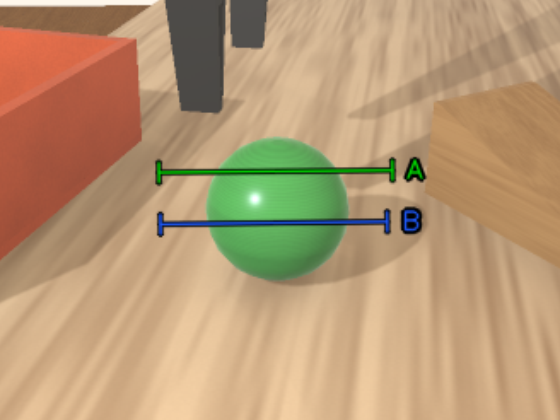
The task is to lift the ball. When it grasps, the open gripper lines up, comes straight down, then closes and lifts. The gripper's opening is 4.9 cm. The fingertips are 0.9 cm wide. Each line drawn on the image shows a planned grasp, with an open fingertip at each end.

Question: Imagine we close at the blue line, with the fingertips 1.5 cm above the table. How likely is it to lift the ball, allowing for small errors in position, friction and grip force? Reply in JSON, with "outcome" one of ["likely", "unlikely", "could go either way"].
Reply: {"outcome": "likely"}
